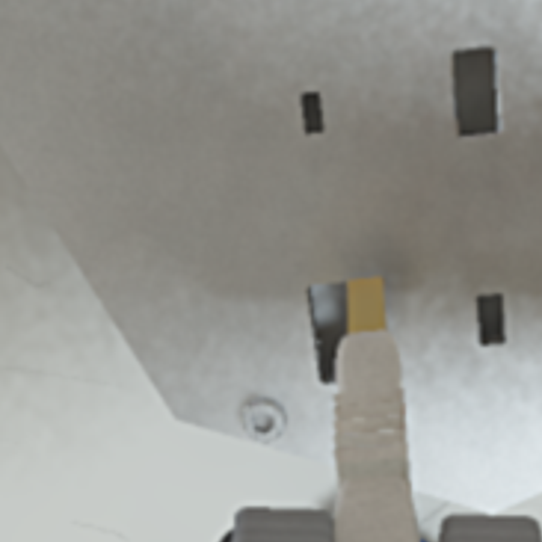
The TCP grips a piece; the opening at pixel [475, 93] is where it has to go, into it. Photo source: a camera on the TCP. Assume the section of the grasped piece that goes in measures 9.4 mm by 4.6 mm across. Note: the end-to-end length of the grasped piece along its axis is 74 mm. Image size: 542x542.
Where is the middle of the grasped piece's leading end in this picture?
(367, 310)

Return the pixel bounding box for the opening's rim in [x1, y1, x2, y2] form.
[451, 47, 499, 137]

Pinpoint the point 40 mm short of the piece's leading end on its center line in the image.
(375, 492)

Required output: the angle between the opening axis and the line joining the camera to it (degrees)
8.5°

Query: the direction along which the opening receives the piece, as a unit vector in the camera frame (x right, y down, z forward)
[0.12, -0.48, 0.87]

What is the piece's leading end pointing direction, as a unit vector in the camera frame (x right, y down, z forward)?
[0.02, -0.64, 0.76]

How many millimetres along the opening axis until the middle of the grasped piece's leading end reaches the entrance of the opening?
Hard to tell when looking along the axis: about 0 to 16 mm. A look from the side would help.

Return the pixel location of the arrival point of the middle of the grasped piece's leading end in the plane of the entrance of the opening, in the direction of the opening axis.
(371, 295)

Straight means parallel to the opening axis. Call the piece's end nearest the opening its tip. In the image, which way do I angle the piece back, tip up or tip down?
Tip down

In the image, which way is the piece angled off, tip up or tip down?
Tip up

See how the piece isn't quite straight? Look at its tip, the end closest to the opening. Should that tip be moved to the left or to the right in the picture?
Right

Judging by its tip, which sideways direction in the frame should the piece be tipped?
Right

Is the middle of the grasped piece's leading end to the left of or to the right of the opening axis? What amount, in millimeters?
left, 12.2 mm

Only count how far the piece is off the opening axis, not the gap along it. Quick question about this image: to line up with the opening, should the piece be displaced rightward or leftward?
It should be displaced rightward.

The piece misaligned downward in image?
Yes

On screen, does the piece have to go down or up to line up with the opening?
Up
